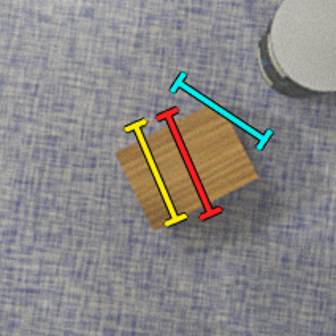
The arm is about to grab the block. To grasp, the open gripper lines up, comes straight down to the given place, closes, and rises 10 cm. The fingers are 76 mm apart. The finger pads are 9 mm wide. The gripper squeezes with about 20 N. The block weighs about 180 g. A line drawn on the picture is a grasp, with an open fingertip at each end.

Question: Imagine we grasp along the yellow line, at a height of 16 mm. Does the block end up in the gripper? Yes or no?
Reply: Yes
